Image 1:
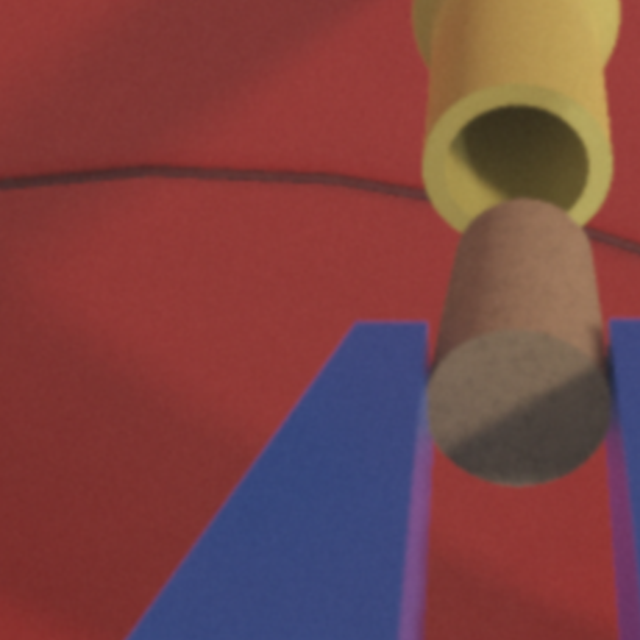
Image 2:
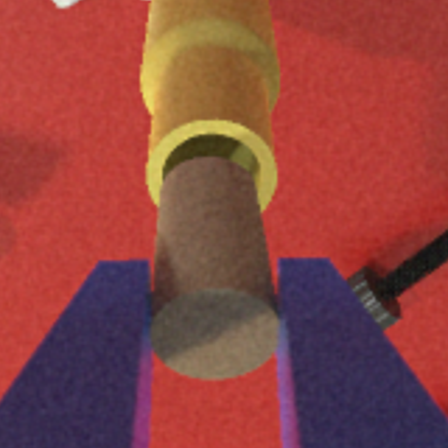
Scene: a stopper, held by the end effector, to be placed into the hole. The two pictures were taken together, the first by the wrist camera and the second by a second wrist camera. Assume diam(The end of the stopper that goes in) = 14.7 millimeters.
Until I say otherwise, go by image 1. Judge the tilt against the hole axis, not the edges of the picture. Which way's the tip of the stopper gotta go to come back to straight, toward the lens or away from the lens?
Toward
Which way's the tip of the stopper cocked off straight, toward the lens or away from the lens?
Away
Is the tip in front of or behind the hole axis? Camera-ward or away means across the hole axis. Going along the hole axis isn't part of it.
behind
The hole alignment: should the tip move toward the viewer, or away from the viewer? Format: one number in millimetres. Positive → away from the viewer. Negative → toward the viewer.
-4
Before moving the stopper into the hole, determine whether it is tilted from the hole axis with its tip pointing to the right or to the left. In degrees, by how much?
1.4° right
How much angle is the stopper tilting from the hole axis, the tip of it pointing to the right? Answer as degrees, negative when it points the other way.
1.4
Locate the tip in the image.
(523, 262)
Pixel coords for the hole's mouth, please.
(517, 169)
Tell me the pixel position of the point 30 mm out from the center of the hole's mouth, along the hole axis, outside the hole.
(519, 350)
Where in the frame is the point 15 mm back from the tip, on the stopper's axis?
(520, 339)
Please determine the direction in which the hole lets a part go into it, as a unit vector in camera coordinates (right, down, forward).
[0.00, -0.67, 0.74]
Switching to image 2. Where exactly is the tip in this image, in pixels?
(208, 196)
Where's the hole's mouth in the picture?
(211, 177)
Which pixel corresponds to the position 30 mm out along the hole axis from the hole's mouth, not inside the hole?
(213, 297)
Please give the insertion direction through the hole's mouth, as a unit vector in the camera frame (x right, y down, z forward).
[0.00, -0.63, 0.77]
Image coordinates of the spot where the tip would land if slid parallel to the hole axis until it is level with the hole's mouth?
(208, 156)
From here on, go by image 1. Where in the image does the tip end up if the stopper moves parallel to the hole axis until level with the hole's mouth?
(522, 199)
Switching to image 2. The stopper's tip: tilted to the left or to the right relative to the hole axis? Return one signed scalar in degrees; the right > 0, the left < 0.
-1.5
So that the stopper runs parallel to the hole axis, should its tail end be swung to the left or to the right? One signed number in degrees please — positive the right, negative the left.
-1.5
